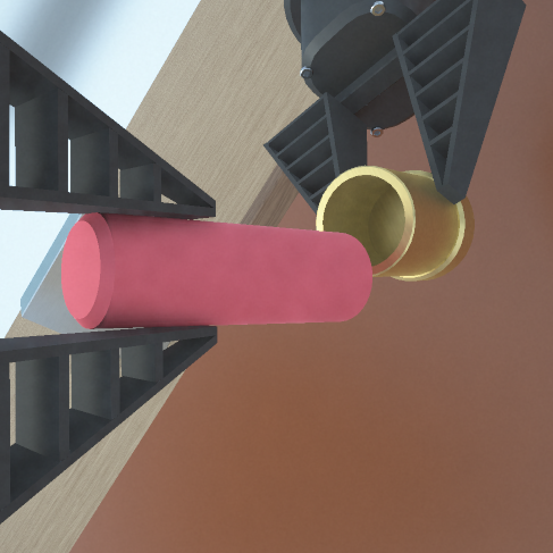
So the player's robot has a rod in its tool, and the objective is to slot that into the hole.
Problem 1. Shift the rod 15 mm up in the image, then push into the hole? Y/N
No. Tilt the rod's rear end 10° closer to the camera, pivoting on its leading end. Then make that move, and slide it straight in.
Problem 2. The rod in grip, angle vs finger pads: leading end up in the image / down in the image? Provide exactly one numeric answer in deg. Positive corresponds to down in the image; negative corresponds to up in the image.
2
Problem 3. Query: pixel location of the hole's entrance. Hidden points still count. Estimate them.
x=361, y=221
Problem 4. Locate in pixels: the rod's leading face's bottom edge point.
x=340, y=313
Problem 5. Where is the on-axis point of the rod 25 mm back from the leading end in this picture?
x=270, y=275
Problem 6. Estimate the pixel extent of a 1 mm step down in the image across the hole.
3.7
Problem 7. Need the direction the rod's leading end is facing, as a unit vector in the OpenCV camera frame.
[0.83, 0.04, 0.56]
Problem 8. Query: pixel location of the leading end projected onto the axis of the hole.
x=346, y=220
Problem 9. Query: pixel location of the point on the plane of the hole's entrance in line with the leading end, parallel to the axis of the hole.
x=358, y=276
